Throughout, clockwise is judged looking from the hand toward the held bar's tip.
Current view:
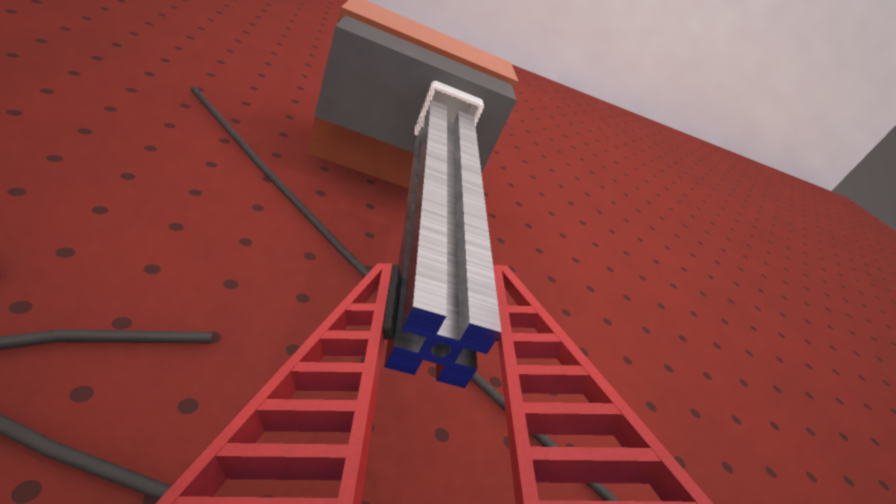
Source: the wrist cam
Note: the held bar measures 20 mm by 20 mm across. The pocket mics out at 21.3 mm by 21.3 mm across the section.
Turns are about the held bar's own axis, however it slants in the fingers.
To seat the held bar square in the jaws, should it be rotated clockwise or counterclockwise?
counterclockwise
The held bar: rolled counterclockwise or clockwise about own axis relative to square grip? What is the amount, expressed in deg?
21 degrees clockwise
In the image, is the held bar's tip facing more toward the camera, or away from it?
away
